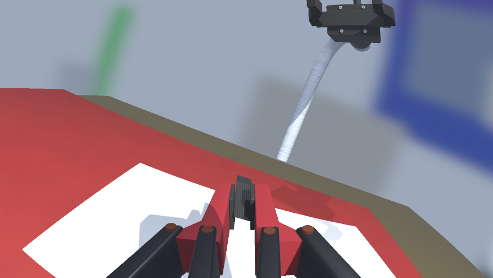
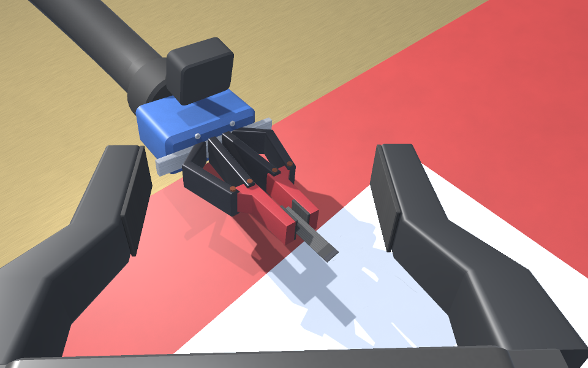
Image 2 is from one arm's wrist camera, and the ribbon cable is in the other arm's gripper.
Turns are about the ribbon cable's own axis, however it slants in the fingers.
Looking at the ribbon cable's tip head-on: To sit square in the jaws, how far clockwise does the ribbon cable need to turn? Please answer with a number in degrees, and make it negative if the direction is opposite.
20
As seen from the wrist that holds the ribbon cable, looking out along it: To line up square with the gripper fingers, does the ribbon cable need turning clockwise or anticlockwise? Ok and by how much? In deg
20° anticlockwise
